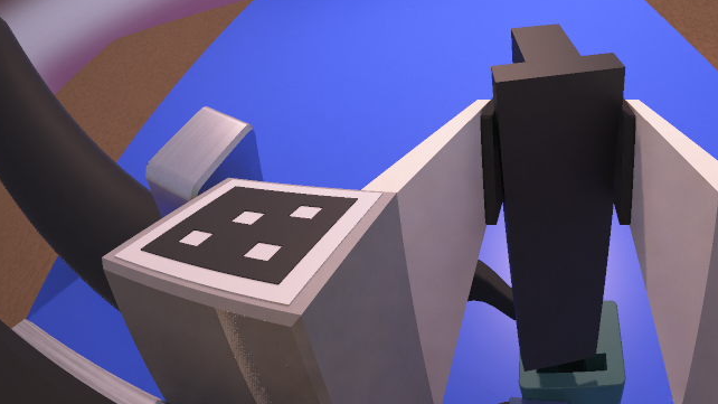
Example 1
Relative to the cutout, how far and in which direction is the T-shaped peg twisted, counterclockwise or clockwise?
It's twisted 13° counterclockwise.

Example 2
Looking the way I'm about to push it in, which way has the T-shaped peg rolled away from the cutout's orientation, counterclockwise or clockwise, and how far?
Counterclockwise, 13°.

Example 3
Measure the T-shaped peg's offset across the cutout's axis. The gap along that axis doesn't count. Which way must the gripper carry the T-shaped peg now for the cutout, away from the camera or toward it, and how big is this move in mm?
Away from the camera, 2.1 mm.

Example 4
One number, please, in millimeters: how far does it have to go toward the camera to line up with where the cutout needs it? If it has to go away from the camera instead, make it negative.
-2.1 mm

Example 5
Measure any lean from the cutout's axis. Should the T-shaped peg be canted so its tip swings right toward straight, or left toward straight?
Right

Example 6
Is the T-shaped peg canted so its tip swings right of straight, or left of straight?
Left

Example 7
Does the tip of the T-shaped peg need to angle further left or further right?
Further right

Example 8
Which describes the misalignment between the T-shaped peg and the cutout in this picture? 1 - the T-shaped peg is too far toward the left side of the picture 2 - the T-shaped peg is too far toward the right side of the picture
1

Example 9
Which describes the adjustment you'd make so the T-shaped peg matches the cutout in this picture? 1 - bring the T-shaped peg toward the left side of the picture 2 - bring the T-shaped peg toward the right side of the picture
2

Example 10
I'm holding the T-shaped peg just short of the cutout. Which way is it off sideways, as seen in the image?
Left.

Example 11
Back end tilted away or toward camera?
away

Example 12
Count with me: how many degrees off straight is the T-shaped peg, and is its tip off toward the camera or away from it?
2 degrees, toward the camera.

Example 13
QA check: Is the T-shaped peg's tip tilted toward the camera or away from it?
The tip is tilted 2° toward the camera.
